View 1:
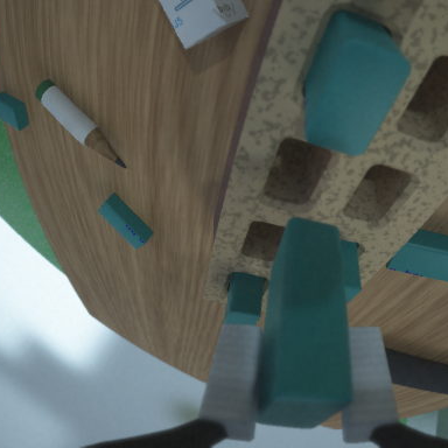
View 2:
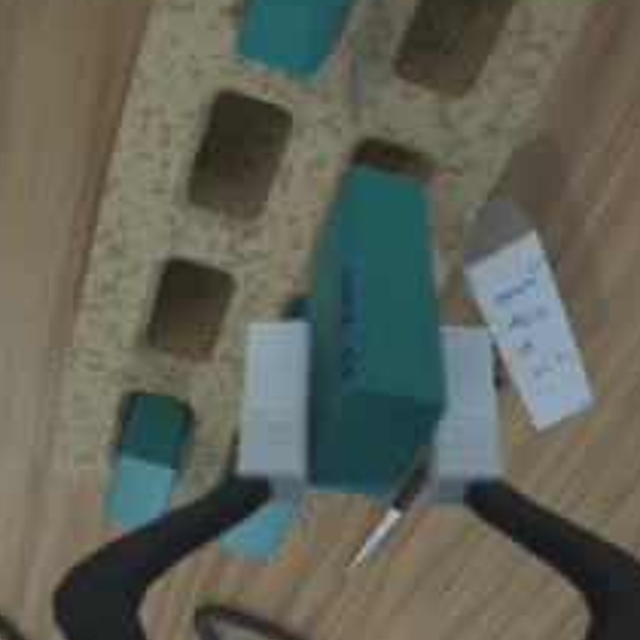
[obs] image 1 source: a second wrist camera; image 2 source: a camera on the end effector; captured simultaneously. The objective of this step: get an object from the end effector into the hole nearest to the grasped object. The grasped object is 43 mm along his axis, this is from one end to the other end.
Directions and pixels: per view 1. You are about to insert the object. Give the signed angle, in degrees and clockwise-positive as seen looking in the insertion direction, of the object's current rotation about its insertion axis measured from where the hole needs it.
-3.4°
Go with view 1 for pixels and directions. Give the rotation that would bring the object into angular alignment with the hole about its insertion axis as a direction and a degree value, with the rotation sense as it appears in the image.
clockwise 3.4 deg
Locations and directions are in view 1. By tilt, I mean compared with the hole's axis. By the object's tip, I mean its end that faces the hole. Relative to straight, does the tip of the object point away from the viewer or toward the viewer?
away
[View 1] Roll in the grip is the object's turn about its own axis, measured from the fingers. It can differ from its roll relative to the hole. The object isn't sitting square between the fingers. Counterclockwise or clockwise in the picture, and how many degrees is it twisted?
Clockwise, 15.3°
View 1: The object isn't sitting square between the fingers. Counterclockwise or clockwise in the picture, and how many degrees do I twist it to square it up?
Counterclockwise, 15.3°
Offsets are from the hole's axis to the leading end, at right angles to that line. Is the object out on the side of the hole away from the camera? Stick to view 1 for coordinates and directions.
Yes
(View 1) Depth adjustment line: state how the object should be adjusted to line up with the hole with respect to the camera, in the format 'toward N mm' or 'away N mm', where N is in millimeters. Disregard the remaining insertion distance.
toward 7 mm
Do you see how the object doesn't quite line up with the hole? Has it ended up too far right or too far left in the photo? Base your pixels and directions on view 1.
It's ended up too far right.
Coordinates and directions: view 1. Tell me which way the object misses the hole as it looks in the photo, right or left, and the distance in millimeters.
Right, 3 millimeters
